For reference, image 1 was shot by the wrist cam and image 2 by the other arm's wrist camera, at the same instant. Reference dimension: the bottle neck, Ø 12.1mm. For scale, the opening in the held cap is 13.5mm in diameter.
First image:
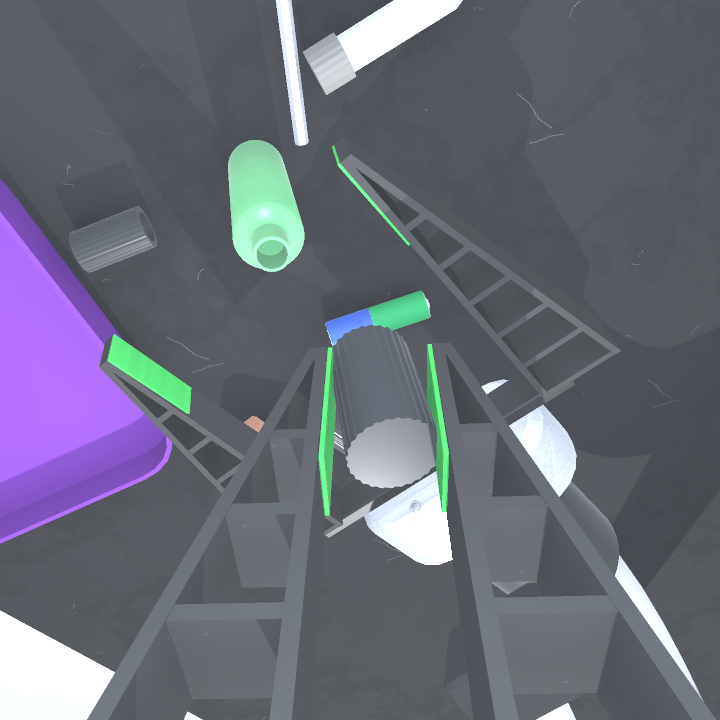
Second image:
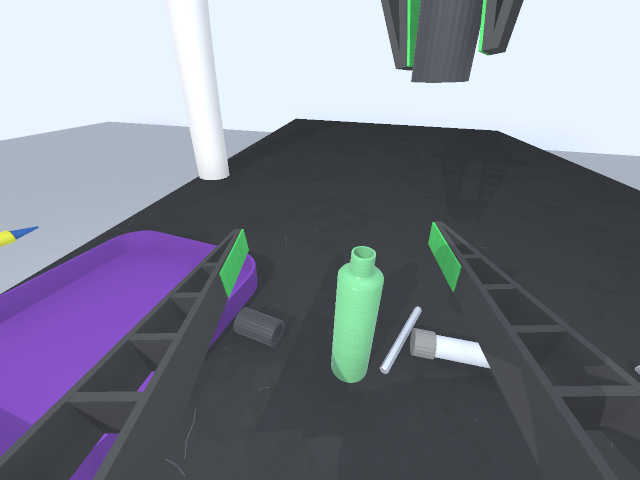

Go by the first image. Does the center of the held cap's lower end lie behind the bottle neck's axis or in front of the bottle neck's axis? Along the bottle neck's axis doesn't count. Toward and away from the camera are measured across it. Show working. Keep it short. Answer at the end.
The first image: leading end at (368, 358), bottle neck at (272, 254)
The second image: leading end at (439, 81), bottle neck at (363, 252)
Let g be the gap along the axis, d the offset away from the first image's camera, and s the offset to the right in the first image
s ≈ 17.2 mm
In the first image it looks 25.8 mm out along the axis: 0.41 g + 0.91 d - 0.09 s = 25.8
In the second image it looks 60.0 mm out along the axis: 0.83 g - 0.53 d - 0.17 s = 60.0
Solving: g = 73.8 mm, d = -3.2 mm
So: in front
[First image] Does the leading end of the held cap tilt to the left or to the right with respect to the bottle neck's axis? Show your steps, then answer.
Leading end at (368, 358)
30 mm back along its center line: (394, 453)
If it were straight, that would be at (400, 446)
The difference has a component of 7.8 px to the left
At about 5.4 px/mm, that's 7.8 / 5.4 = 1.4 mm
Its back end leans asin(1.4 / 30) = 3° that way, so its leading end points to the right
So: right
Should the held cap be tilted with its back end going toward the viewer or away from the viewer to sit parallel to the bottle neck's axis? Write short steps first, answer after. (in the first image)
Leading end at (368, 358)
30 mm back along its center line: (394, 453)
If it were straight, that would be at (400, 446)
The difference has a component of 5.4 px away from the viewer
At about 4.01 px/mm, that's 5.4 / 4.01 = 1.3 mm
Its back end leans asin(1.3 / 30) = 2° that way, so its leading end points toward the viewer
So: toward
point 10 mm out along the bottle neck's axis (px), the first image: (274, 268)
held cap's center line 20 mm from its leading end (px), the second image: (451, 3)
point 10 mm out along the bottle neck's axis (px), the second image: (366, 235)
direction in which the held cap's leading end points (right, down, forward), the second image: [0.03, 0.85, 0.52]
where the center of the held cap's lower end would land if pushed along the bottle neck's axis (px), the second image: (400, 260)
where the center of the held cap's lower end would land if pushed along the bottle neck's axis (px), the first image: (322, 232)
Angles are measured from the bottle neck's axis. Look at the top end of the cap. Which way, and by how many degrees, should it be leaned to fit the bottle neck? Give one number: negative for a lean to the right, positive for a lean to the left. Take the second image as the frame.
-3°
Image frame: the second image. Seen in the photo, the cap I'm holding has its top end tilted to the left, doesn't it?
Yes
